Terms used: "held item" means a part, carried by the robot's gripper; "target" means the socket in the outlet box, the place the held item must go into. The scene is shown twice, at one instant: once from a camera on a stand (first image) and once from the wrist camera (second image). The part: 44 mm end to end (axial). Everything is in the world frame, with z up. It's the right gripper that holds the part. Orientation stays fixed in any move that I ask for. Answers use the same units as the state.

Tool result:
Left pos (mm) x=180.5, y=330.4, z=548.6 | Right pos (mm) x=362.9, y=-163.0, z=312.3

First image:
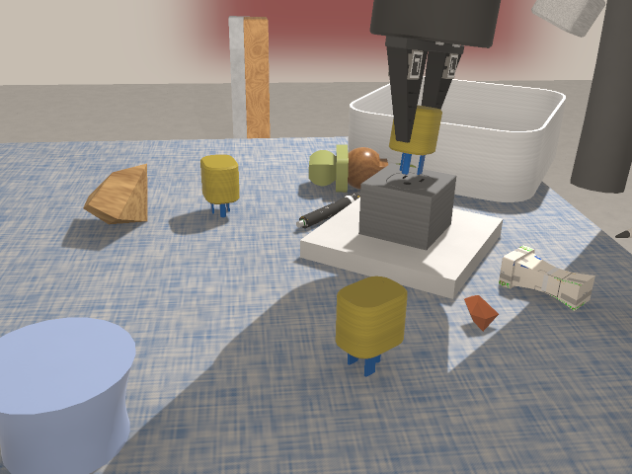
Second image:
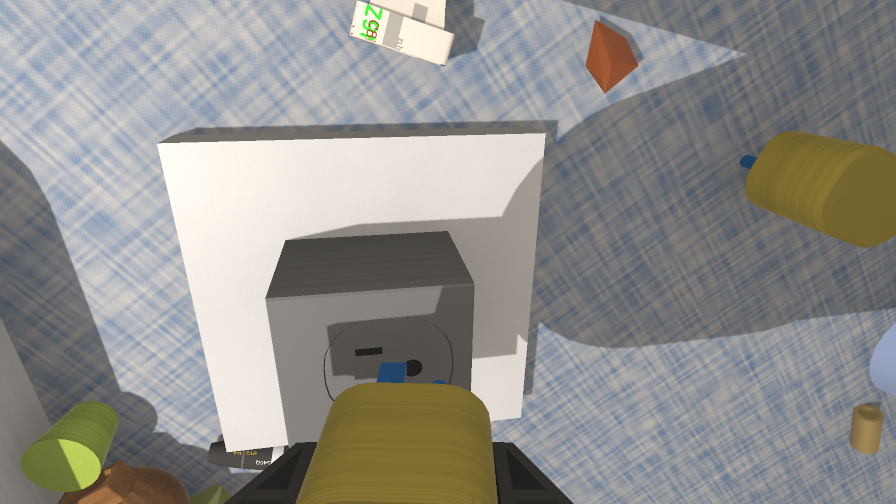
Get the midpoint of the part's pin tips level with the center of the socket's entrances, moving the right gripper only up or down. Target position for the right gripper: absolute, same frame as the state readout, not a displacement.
x=362.9, y=-163.0, z=305.0

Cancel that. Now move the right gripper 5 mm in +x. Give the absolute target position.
x=367.9, y=-163.0, z=312.3
